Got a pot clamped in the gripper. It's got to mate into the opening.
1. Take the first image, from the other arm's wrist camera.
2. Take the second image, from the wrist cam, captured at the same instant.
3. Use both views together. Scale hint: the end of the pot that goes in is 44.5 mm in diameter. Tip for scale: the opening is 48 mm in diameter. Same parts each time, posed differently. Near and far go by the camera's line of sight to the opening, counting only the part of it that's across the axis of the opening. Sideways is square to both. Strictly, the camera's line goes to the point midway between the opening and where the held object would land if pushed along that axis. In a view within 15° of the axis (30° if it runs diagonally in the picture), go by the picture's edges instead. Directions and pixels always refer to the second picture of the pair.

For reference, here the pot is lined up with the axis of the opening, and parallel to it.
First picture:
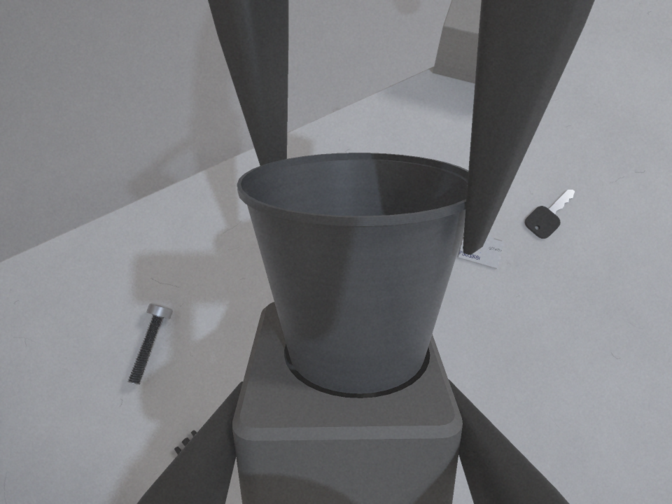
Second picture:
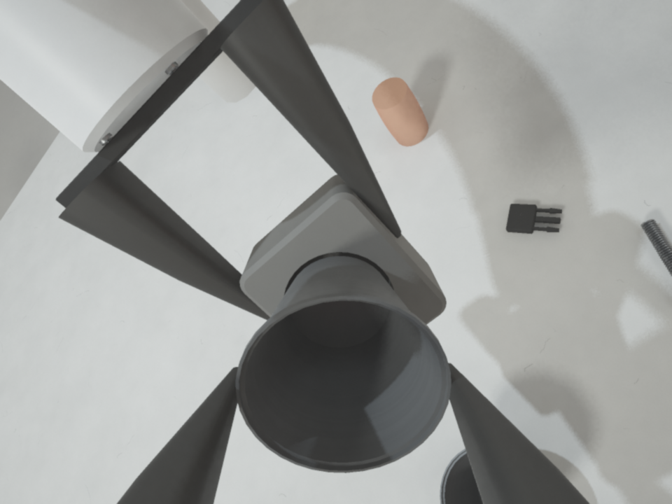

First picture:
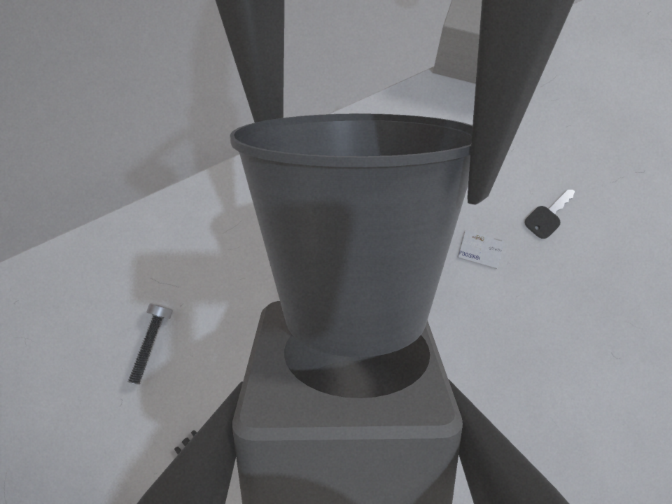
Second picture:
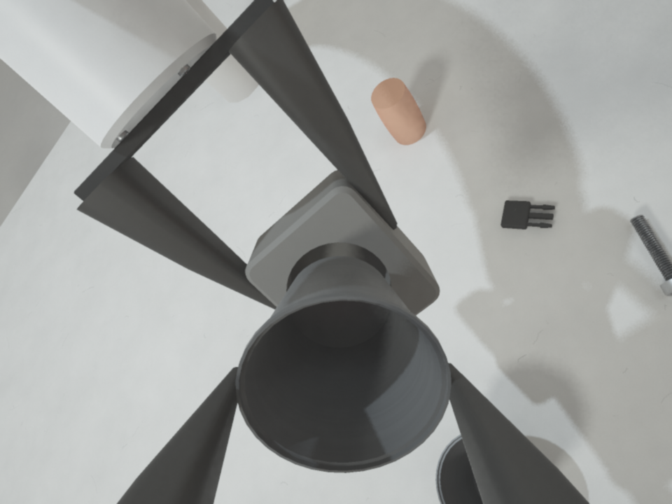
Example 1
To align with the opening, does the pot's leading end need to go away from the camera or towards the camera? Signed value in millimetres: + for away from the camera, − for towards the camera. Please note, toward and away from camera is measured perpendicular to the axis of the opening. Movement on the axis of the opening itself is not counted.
1
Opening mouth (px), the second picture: (339, 291)
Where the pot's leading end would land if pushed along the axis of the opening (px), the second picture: (339, 290)
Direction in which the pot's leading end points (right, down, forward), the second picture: [-0.01, -0.37, 0.93]

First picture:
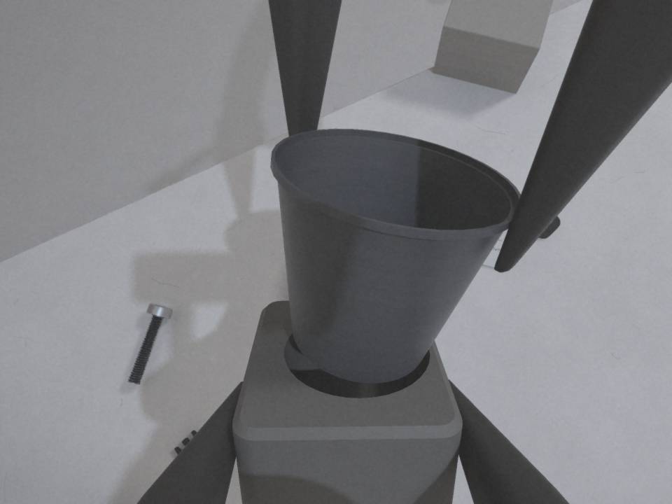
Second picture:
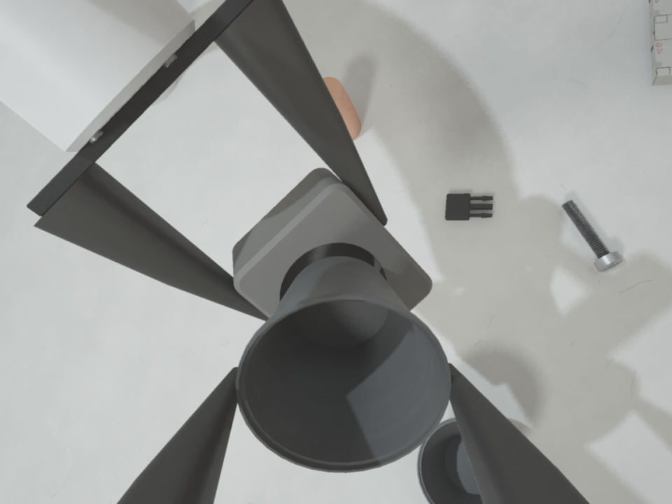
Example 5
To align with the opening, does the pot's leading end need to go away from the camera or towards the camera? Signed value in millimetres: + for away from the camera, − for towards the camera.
-3
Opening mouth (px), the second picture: (334, 294)
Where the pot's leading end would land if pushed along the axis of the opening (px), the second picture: (337, 299)
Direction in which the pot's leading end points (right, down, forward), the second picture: [-0.02, -0.37, 0.93]

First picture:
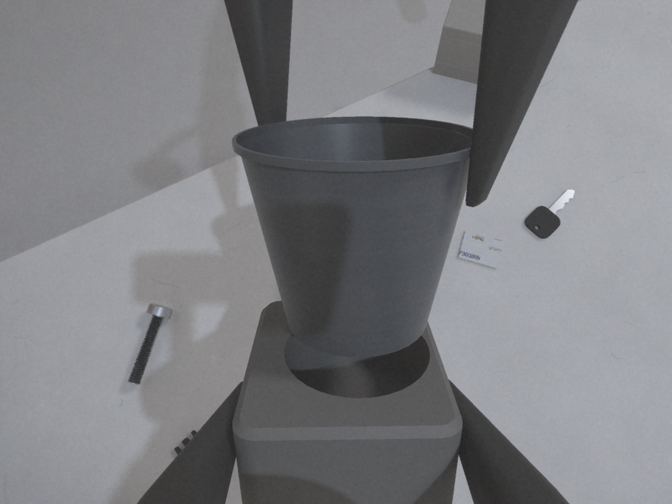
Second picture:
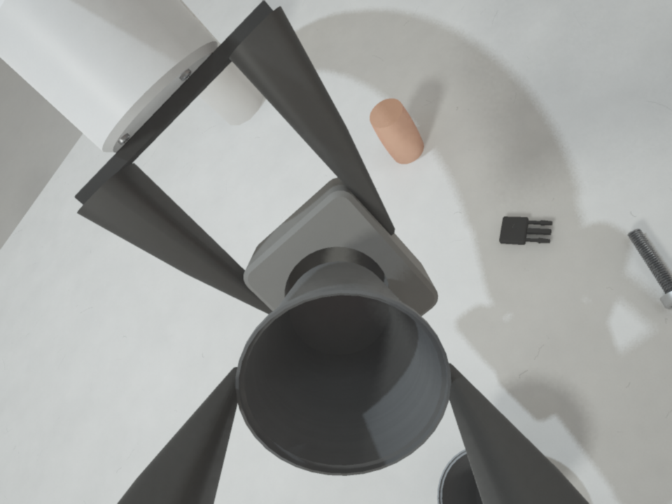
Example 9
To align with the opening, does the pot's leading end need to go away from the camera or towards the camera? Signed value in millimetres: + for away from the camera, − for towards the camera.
-1
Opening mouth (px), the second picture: (337, 296)
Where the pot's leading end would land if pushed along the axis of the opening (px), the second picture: (338, 298)
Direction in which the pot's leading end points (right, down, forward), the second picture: [-0.02, -0.31, 0.95]

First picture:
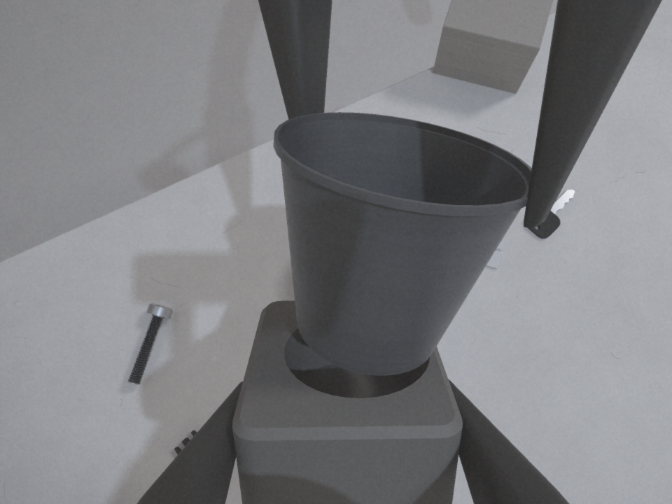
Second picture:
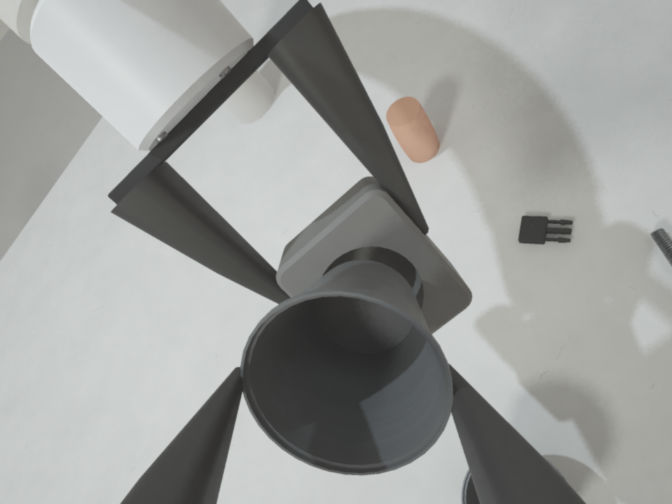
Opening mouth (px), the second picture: (370, 297)
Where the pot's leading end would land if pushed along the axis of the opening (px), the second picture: (362, 298)
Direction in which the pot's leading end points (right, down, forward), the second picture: [0.18, -0.33, 0.93]

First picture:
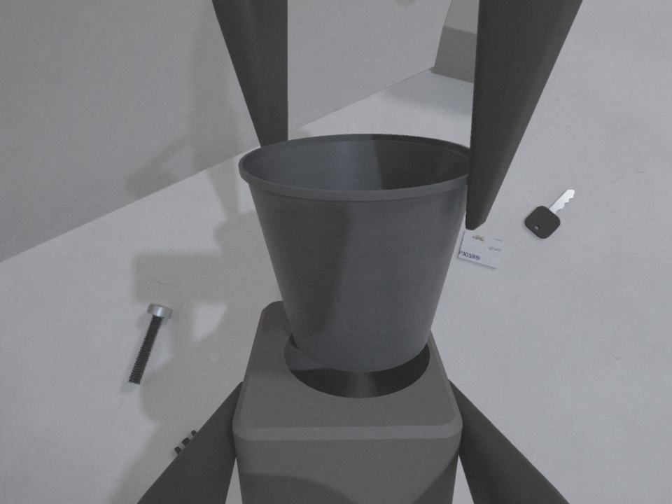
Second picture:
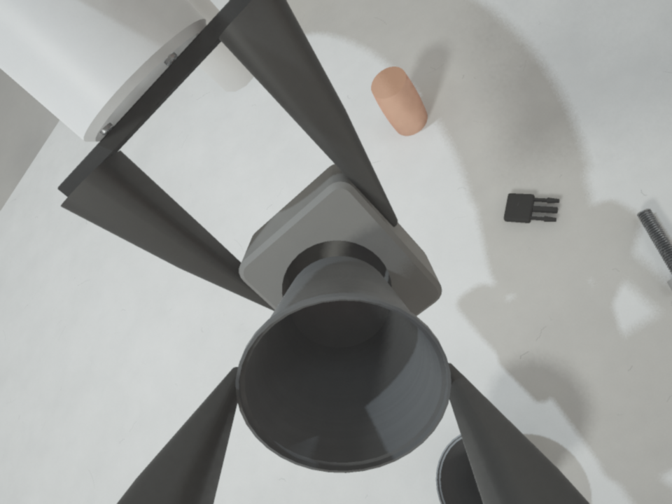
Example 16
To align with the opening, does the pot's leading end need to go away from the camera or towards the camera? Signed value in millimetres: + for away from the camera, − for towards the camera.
-3
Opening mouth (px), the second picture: (336, 291)
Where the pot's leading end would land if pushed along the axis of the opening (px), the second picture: (339, 297)
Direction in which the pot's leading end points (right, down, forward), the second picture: [-0.02, -0.37, 0.93]
